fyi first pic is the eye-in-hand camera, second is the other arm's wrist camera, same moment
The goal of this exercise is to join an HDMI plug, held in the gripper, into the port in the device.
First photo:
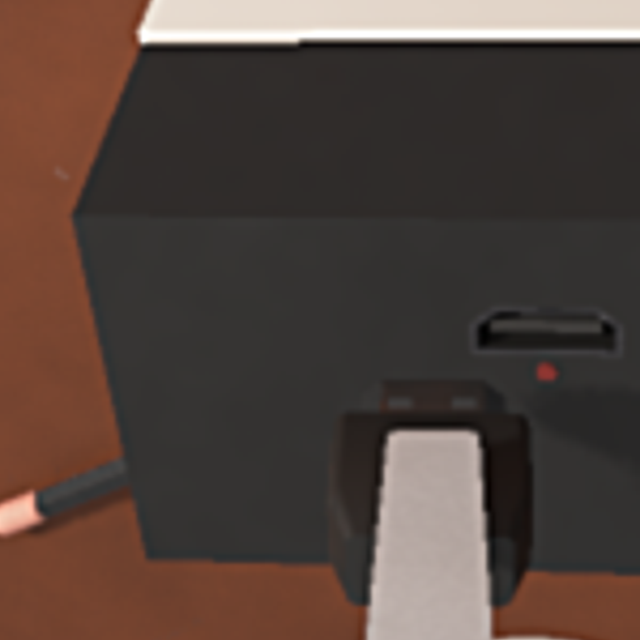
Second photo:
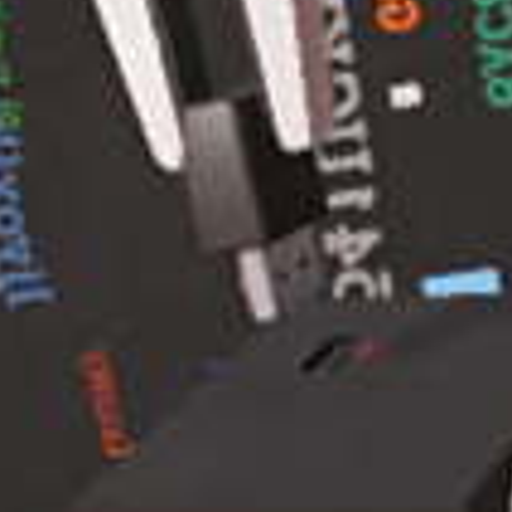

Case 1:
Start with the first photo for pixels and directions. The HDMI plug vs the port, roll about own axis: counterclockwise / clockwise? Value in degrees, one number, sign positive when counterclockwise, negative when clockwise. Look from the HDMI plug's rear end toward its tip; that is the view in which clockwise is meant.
-3

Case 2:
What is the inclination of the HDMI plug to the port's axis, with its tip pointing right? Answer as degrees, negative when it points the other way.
-4

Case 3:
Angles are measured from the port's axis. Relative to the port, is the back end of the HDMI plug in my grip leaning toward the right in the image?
Yes

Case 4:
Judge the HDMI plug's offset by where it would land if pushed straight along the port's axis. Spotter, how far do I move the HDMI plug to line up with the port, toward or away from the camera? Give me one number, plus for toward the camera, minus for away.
+1.5 mm

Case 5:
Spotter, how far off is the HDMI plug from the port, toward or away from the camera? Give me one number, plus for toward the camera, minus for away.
-1.5 mm

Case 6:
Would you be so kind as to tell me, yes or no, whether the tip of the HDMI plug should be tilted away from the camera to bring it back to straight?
No

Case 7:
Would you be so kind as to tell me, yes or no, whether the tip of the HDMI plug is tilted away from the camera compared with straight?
Yes
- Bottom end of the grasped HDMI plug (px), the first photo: (432, 398)
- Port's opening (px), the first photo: (546, 331)
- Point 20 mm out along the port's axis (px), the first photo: (536, 465)
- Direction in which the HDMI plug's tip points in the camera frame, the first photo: [0.03, -0.58, 0.82]
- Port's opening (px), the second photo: (329, 353)
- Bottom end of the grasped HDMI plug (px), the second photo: (285, 305)
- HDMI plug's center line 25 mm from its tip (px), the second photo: (236, 106)
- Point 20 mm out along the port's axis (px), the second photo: (302, 203)
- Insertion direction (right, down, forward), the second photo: [0.14, 0.92, 0.37]
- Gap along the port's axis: 0.0104 m
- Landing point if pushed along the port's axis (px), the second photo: (300, 384)
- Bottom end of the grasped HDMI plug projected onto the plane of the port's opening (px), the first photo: (441, 331)
